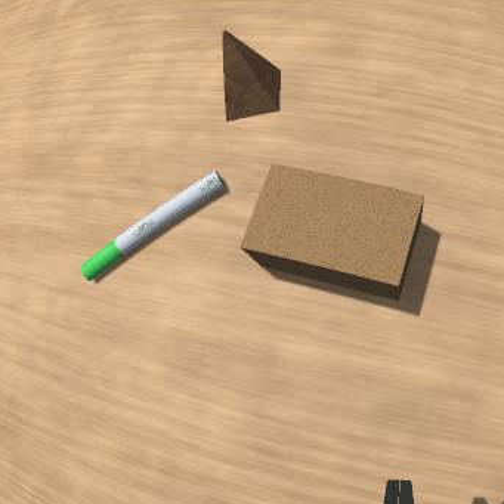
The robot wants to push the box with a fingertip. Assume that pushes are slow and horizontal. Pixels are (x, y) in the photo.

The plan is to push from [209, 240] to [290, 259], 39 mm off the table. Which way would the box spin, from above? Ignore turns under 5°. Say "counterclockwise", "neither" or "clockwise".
counterclockwise
